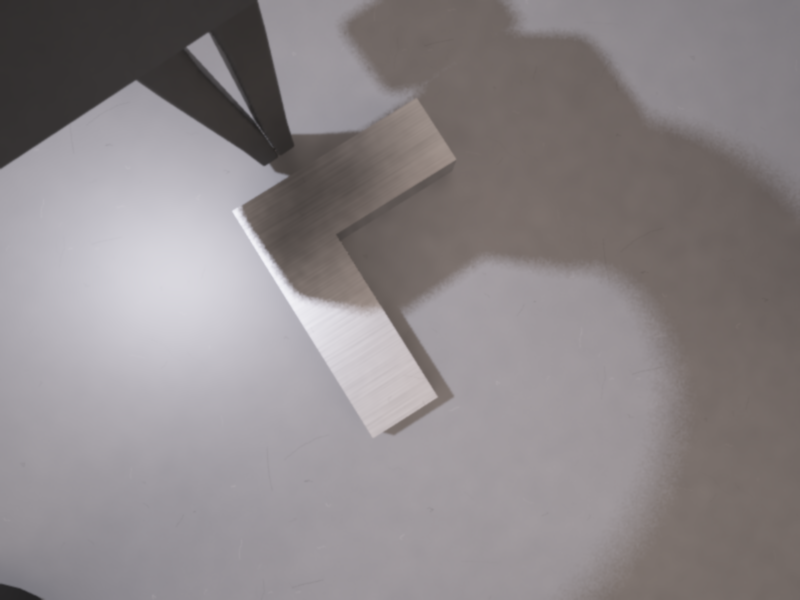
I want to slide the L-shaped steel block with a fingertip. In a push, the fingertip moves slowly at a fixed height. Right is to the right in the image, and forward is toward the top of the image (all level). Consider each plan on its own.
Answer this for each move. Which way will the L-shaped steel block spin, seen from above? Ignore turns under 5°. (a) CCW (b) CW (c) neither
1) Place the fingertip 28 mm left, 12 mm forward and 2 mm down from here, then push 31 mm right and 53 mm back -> a
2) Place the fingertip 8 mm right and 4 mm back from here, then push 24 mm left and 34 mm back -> a
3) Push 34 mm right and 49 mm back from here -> c
